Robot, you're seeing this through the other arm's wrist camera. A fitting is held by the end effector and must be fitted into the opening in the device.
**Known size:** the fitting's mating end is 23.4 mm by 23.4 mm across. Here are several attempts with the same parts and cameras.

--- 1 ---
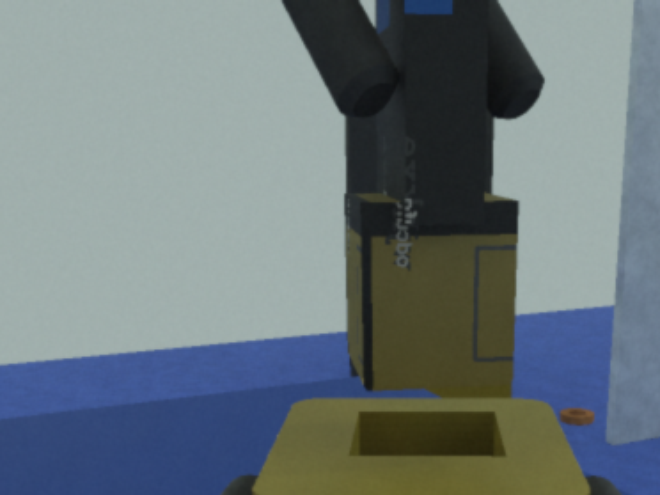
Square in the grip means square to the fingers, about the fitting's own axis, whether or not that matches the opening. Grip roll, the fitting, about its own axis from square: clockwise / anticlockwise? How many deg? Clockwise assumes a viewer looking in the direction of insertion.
Clockwise, 31°
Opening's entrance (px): (427, 432)
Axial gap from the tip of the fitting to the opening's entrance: 11.3 mm

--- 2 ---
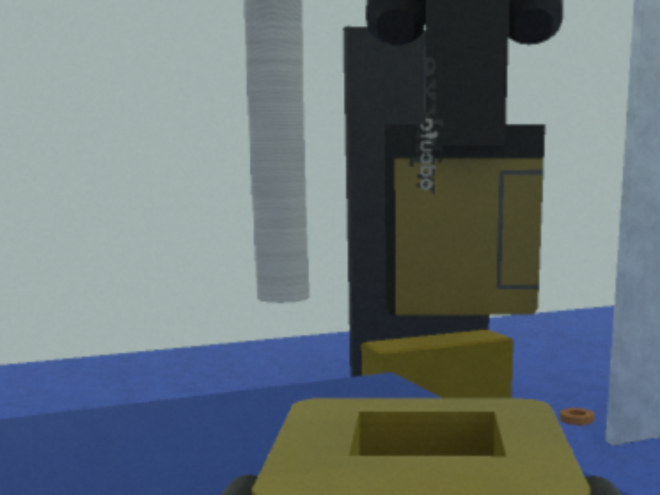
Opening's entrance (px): (427, 432)
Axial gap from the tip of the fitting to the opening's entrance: 21.9 mm

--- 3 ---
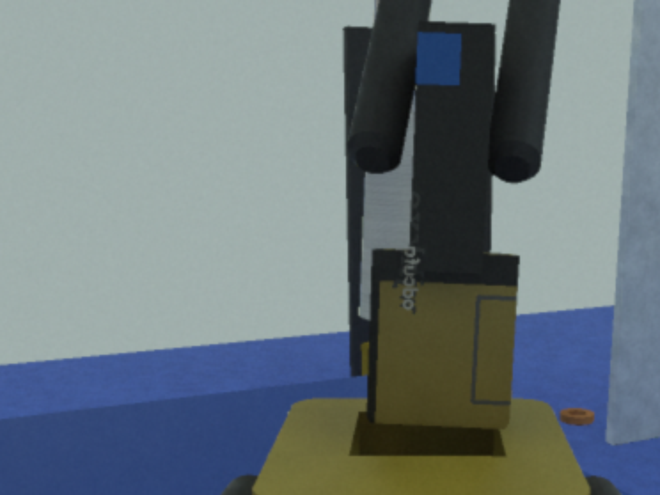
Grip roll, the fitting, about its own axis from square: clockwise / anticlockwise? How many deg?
Anticlockwise, 8°
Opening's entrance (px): (427, 432)
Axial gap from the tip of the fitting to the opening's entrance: 1.8 mm
